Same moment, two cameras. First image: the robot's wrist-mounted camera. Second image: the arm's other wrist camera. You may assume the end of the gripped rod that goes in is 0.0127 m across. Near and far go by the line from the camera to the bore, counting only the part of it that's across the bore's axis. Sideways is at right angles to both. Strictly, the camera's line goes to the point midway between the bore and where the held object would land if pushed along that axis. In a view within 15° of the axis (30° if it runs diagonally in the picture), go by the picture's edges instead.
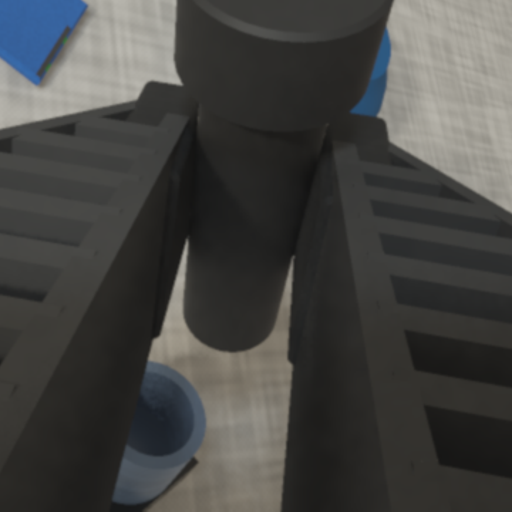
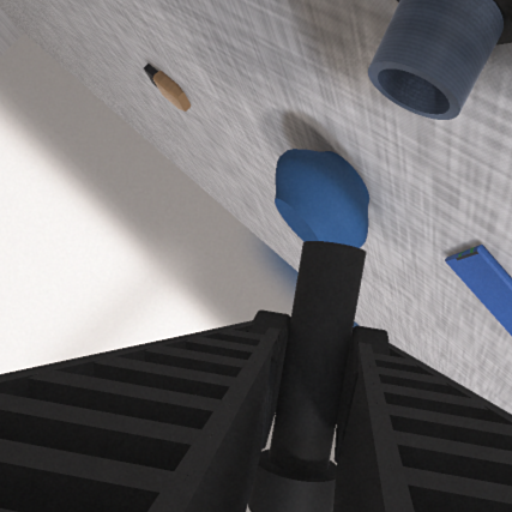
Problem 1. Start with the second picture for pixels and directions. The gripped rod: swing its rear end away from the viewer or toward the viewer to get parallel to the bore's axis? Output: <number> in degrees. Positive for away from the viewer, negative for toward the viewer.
8
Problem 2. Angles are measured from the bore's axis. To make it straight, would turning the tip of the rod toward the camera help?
Yes
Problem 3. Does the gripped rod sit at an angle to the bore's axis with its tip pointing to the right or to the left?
left
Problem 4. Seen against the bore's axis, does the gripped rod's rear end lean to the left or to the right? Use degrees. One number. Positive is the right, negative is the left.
17
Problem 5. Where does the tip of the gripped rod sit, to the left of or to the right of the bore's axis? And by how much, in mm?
left, 0.3 mm
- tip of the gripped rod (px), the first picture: (229, 309)
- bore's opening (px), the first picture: (152, 412)
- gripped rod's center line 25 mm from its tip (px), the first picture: (249, 193)
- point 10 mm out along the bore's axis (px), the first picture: (174, 382)
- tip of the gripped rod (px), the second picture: (334, 248)
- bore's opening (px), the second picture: (413, 92)
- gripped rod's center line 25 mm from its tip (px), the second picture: (313, 371)
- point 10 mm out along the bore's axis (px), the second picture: (386, 146)
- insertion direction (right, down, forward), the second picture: [0.43, -0.87, -0.24]
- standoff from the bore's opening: 30.5 mm
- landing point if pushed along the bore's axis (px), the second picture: (411, 91)
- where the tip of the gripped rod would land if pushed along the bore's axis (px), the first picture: (154, 413)
